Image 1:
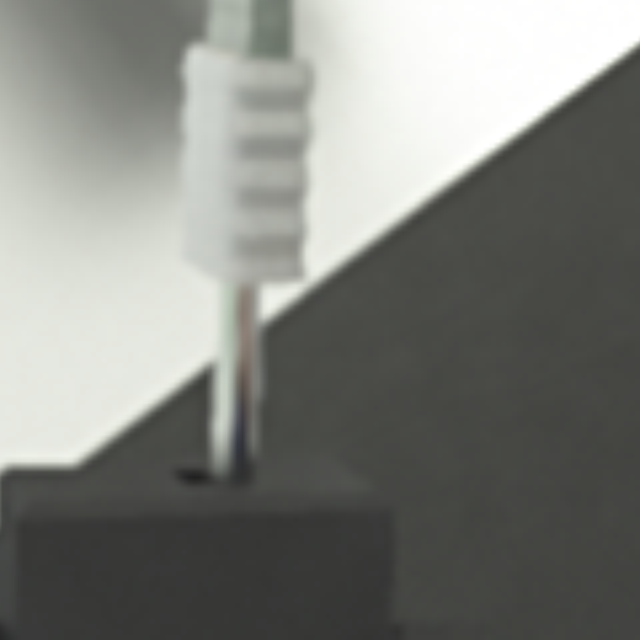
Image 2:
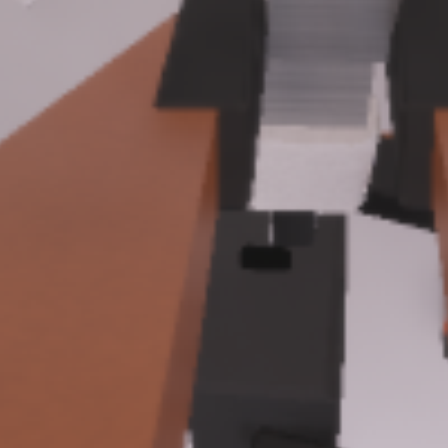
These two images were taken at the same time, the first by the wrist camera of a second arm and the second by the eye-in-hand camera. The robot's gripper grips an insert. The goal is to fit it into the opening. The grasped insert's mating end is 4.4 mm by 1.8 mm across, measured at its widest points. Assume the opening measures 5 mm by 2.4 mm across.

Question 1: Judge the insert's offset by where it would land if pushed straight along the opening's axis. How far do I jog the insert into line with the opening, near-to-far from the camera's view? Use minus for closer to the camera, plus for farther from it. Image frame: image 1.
+1.8 mm
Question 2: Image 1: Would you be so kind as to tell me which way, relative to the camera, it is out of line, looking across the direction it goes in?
Toward the camera
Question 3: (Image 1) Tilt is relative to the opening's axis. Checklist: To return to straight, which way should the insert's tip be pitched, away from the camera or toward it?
The tip should be pitched 4° toward the camera.
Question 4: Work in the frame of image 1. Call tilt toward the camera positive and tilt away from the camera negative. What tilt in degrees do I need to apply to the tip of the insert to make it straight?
+4°
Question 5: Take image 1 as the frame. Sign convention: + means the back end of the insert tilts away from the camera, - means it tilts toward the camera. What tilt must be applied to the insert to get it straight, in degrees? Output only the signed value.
+4
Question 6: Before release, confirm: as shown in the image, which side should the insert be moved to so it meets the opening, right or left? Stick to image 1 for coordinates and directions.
Left
